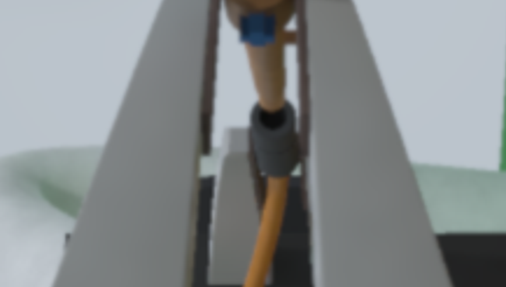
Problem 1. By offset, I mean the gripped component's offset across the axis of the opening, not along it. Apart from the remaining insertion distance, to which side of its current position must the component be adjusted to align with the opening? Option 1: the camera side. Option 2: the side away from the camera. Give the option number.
2
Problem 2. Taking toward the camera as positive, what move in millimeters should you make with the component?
-2.5 mm
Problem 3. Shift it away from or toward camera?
Away
